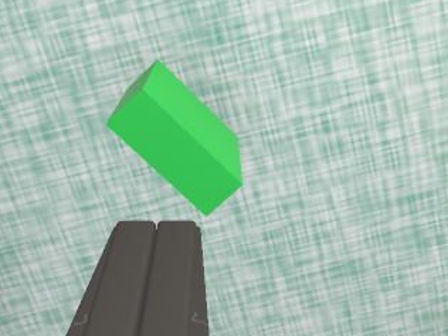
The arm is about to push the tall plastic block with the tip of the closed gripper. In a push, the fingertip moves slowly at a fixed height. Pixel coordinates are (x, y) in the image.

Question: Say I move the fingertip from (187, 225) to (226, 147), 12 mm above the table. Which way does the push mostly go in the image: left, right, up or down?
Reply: up

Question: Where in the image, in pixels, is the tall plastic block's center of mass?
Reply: (180, 131)

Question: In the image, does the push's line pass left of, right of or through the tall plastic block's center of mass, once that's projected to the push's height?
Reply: Right of it

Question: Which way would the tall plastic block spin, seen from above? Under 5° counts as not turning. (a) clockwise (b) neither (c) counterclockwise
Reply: c
